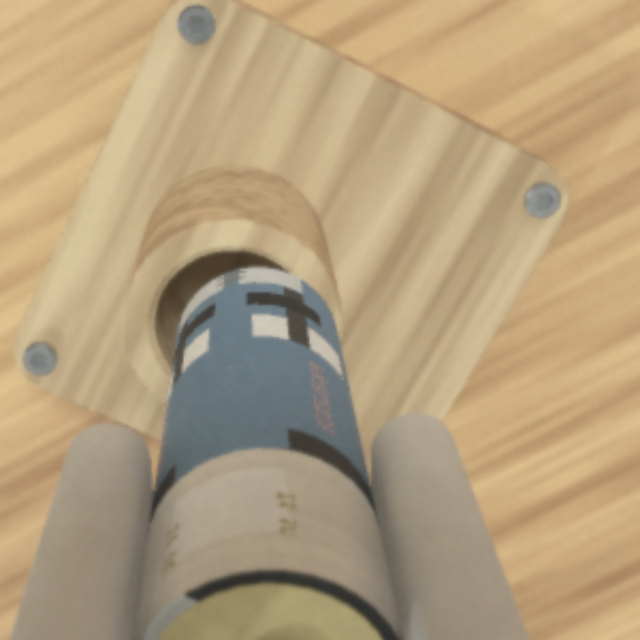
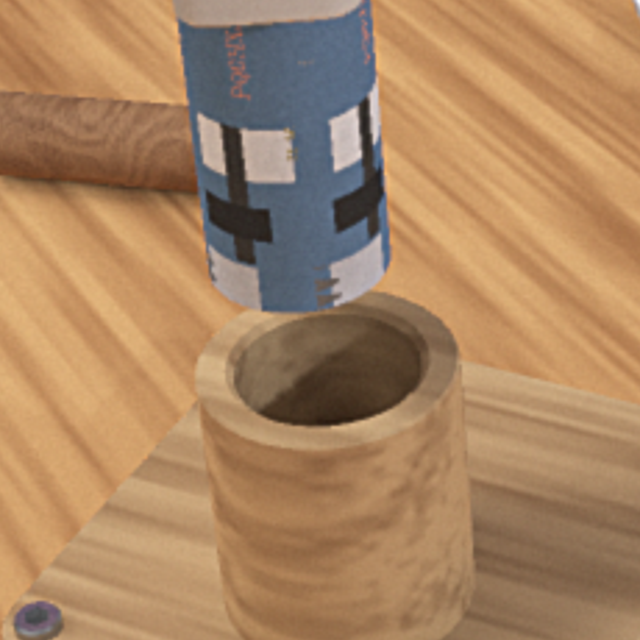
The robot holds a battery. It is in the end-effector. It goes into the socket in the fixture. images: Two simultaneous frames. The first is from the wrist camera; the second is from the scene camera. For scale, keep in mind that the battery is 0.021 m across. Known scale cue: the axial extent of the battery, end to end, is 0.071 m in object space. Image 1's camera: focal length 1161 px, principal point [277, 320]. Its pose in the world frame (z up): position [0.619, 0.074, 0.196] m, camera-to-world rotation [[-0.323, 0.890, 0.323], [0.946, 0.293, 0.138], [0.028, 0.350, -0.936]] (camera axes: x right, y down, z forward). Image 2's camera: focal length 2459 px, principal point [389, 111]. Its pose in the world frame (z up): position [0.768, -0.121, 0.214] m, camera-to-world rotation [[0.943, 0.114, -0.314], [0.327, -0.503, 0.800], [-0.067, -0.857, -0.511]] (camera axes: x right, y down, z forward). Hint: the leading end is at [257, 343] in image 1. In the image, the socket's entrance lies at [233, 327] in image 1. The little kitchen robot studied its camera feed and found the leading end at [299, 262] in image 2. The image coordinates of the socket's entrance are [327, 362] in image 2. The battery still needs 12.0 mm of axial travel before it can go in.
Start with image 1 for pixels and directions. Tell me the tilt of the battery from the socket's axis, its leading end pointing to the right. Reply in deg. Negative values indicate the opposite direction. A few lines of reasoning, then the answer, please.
Leading end at [257, 343]
50 mm back along its center line: [264, 549]
If it were straight, that would be at [264, 549]
The difference has a component of 0.0 px to the right
At about 11.16 px/mm, that's 0.0 / 11.16 = 0.0 mm
Its rear end leans asin(0.0 / 50) = 0° that way
Answer: 0
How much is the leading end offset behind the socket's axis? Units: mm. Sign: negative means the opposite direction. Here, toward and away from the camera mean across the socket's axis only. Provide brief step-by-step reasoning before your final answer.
Image 1: leading end at [257, 343], socket at [233, 327]
Image 2: leading end at [299, 262], socket at [327, 362]
Let g be the gap along the axis, d the offset away from image 1's camera, and s the offset to the right in image 1
s ≈ 3.3 mm
In image 1 it looks 2.0 mm out along the axis: 0.36 g + 0.93 d - 0.03 s = 2.0
In image 2 it looks 11.7 mm out along the axis: 0.8 g - 0.05 d + 0.59 s = 11.7
Solving: g = 12.0 mm, d = -2.4 mm
Answer: -2.4
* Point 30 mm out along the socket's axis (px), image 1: [231, 419]
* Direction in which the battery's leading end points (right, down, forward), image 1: [-0.03, -0.35, 0.94]
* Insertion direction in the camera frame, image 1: [-0.03, -0.35, 0.94]
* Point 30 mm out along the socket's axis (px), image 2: [305, 143]
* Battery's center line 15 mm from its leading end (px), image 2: [288, 151]
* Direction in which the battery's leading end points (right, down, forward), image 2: [0.07, 0.86, 0.51]
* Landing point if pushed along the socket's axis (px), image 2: [308, 346]
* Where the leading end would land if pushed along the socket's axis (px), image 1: [256, 311]
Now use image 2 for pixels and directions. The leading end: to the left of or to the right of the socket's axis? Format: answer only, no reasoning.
Left
